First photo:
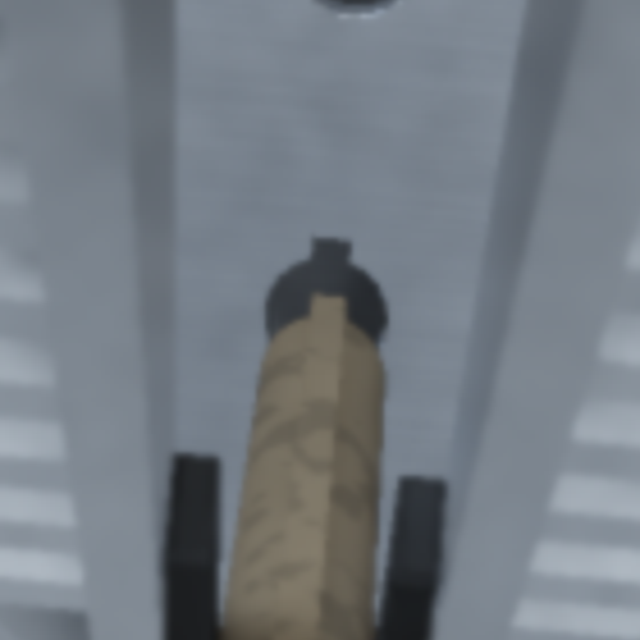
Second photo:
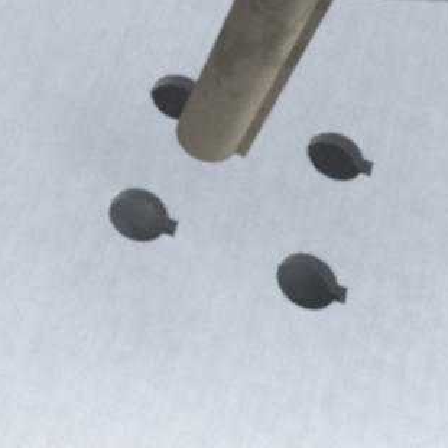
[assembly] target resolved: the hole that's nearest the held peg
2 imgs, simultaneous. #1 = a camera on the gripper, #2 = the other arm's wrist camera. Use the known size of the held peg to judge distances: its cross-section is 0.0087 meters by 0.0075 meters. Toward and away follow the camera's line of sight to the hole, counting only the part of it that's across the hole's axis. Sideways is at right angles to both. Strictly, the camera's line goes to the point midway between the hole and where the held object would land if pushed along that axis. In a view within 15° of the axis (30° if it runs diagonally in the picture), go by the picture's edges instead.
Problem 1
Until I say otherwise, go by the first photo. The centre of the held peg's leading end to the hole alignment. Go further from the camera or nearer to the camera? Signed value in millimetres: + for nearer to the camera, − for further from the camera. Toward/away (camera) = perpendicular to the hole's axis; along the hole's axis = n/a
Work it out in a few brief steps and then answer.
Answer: The first photo: tip at (322, 379), hole at (326, 319)
The second photo: tip at (206, 135), hole at (138, 214)
Let g be the gap along the axis, d the offset away from the first photo's camera, and s the offset to the right in the first photo
s ≈ 0.1 mm
In the first photo it looks 3.4 mm out along the axis: 0.3 g + 0.95 d = 3.4
In the second photo it looks 11.8 mm out along the axis: 0.52 g - 0.08 d - 0.85 s = 11.8
Solving: g = 22.3 mm, d = -3.5 mm
Answer: -3.5
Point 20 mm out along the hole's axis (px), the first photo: (317, 422)
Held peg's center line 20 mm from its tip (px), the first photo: (310, 499)
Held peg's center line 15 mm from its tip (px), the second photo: (244, 61)
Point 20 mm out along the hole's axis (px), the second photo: (175, 134)
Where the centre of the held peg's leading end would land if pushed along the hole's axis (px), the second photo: (162, 224)
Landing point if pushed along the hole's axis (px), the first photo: (331, 268)
